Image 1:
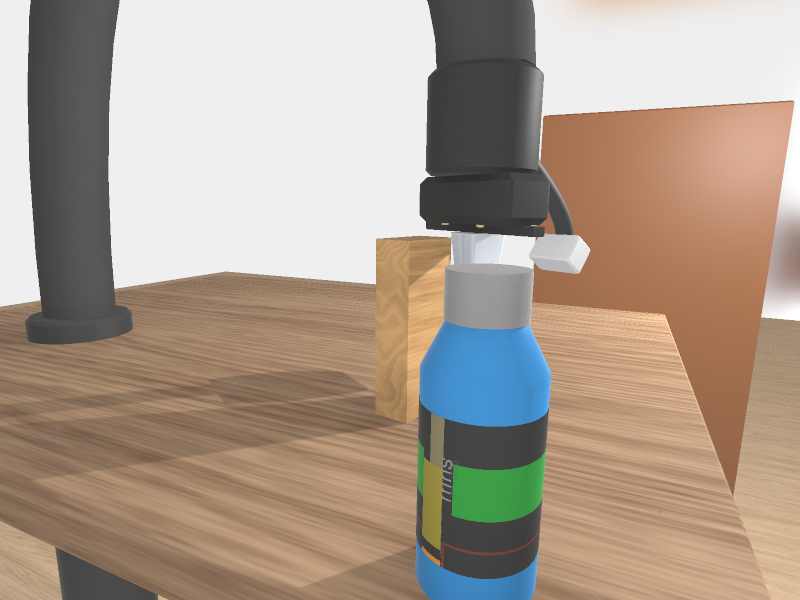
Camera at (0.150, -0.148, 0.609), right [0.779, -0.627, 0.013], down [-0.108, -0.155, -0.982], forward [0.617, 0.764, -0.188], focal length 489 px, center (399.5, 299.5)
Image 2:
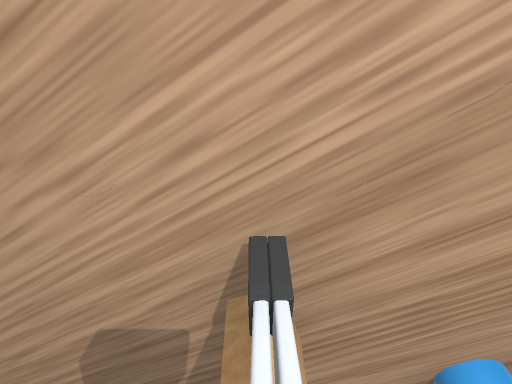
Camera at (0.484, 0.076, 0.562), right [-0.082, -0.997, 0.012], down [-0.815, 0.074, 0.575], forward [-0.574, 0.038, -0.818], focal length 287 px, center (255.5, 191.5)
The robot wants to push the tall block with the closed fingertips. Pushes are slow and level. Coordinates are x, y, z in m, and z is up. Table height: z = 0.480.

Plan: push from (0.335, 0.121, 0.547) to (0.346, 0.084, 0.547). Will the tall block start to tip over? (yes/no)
yes
